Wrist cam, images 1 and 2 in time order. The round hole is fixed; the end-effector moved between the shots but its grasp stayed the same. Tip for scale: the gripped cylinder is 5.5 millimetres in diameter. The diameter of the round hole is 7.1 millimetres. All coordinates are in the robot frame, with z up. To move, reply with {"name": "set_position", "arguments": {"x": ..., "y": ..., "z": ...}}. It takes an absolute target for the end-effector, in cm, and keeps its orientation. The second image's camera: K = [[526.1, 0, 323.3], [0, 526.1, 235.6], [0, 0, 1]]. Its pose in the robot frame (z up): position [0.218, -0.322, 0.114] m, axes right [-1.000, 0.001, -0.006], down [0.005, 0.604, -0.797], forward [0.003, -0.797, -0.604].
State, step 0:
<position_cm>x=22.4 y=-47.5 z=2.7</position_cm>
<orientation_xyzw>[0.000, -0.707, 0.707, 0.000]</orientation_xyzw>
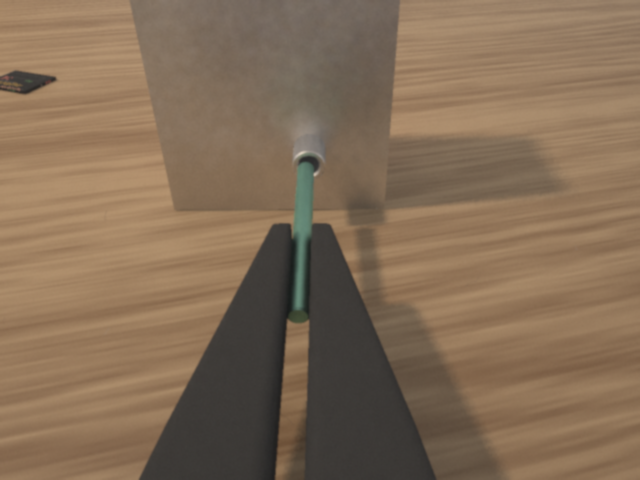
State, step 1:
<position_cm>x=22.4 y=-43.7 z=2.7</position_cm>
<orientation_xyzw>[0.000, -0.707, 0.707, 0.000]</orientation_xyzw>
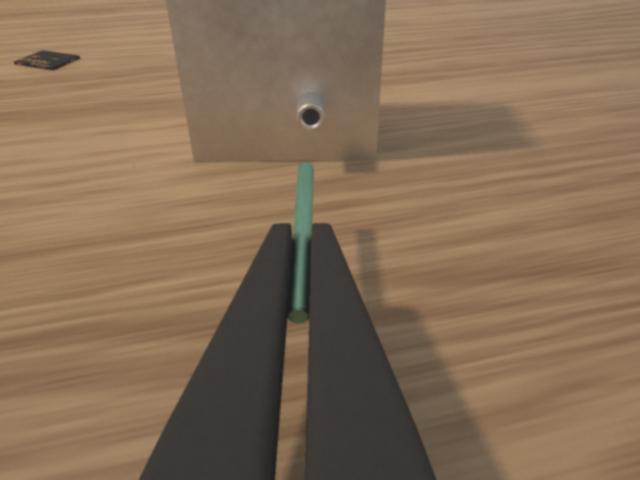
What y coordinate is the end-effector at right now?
-43.7 cm
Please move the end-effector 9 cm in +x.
{"name": "set_position", "arguments": {"x": 31.4, "y": -43.7, "z": 2.7}}
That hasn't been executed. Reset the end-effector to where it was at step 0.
{"name": "set_position", "arguments": {"x": 22.4, "y": -47.5, "z": 2.7}}
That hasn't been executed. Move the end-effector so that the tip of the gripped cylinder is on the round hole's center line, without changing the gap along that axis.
{"name": "set_position", "arguments": {"x": 22.3, "y": -43.7, "z": 2.7}}
